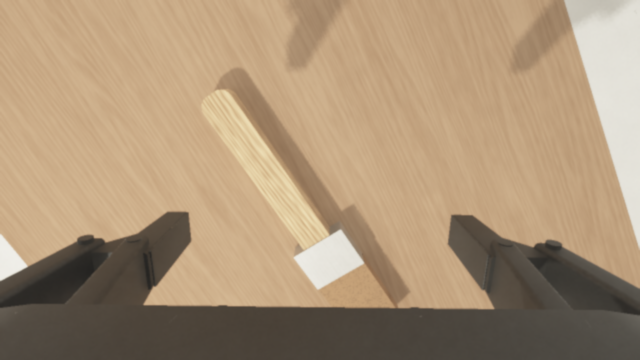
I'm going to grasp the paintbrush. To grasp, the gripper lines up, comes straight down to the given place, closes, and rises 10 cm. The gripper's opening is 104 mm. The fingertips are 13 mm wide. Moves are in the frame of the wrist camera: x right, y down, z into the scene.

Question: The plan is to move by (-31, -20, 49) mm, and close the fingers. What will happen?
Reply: The fingers miss it, and close on air.

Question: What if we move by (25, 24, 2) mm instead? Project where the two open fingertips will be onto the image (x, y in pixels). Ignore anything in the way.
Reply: (254, 283) and (509, 286)
